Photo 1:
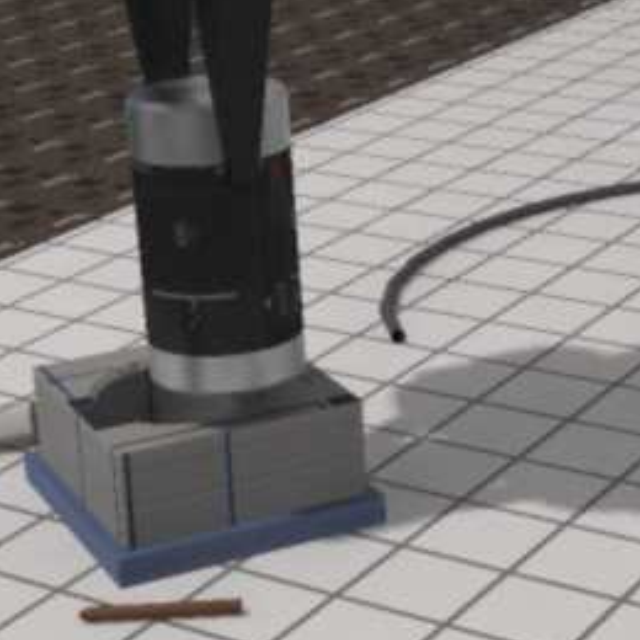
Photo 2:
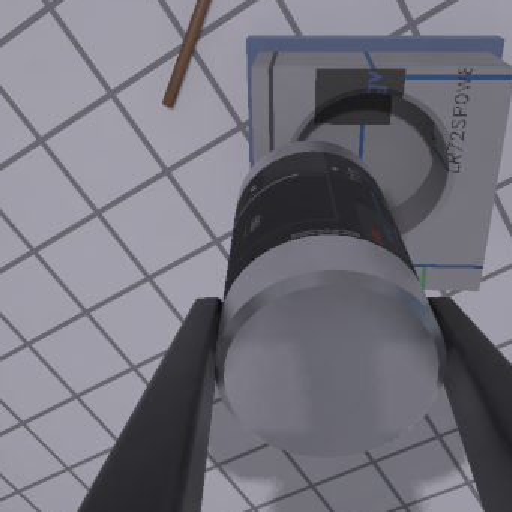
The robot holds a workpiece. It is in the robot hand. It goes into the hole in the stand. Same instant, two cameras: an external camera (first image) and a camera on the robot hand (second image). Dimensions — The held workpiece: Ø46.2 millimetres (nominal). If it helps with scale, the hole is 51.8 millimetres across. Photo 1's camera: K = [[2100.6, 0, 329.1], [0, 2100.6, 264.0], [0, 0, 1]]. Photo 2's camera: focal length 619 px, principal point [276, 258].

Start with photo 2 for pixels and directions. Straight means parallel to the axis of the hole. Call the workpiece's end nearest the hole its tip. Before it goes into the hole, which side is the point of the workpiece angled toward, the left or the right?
It's angled toward the left.
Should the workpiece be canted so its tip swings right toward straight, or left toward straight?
Right
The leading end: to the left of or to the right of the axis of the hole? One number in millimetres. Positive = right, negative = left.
-20.1
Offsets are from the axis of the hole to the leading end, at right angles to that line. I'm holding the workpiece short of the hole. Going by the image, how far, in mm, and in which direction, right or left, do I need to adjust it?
20.1 mm, right
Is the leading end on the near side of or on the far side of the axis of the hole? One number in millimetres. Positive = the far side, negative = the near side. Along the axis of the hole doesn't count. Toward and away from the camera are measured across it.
5.6
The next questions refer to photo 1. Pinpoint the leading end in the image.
[228, 373]
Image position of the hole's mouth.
[180, 388]
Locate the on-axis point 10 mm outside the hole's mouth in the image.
[178, 357]
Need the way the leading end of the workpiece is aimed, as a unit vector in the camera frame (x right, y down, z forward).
[0.06, 0.96, 0.27]
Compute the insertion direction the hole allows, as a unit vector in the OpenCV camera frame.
[0.04, 0.95, 0.32]
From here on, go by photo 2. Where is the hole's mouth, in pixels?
[369, 174]
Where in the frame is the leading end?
[309, 209]
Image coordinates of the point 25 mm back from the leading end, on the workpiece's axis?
[313, 243]
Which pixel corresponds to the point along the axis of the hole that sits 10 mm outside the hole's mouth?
[371, 185]
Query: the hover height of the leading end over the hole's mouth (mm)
9.7
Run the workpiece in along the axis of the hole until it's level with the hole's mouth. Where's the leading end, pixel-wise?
[309, 197]
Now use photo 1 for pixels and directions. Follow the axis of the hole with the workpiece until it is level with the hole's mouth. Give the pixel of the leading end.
[230, 403]
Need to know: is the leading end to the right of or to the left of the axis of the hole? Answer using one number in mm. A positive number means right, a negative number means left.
14.6
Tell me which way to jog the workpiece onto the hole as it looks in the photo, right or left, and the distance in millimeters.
Left, 14.6 millimeters
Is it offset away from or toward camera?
Toward
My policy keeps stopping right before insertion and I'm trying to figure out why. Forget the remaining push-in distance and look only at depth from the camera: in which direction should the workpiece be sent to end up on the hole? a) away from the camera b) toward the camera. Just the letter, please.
a
